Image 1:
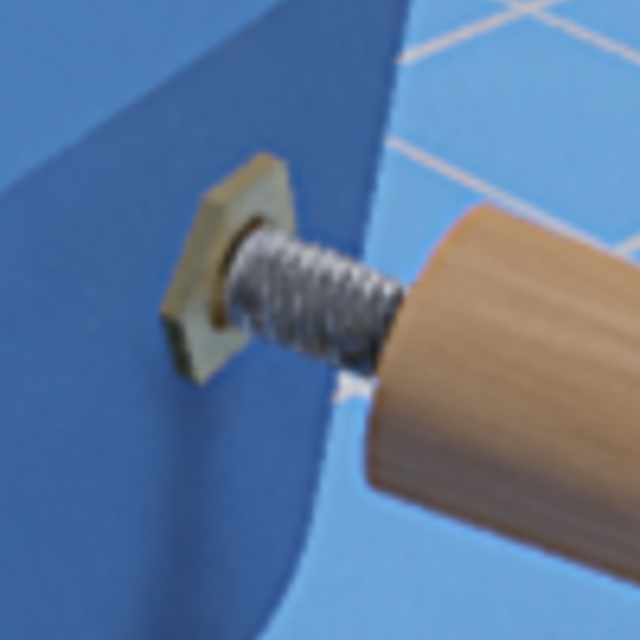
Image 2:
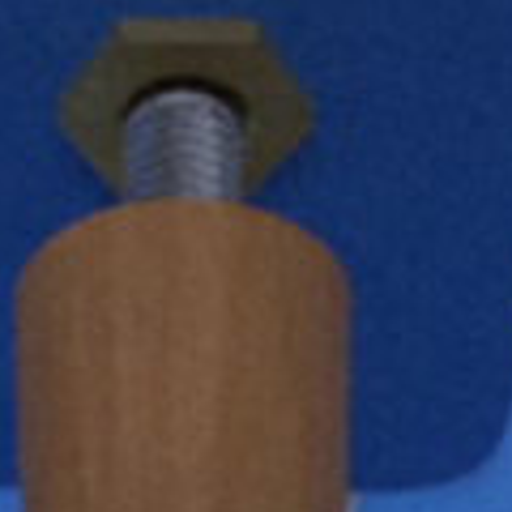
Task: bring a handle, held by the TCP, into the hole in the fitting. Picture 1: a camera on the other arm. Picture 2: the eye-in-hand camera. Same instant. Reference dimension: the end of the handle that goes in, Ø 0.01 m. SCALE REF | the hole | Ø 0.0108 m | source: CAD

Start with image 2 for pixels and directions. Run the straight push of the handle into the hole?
Yes. It's lined up and straight, so slide it straight in.
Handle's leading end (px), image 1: (246, 276)
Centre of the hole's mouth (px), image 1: (241, 273)
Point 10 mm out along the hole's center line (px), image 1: (340, 312)
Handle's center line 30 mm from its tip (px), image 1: (556, 397)
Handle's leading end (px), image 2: (181, 131)
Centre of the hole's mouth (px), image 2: (185, 125)
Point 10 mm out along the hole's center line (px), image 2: (185, 221)
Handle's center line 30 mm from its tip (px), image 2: (182, 431)
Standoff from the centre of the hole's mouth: 0.7 mm
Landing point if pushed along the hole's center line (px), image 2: (181, 124)
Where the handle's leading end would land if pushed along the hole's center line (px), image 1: (239, 273)
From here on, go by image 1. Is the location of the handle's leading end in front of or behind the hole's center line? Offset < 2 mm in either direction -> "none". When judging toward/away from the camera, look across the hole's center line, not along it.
none
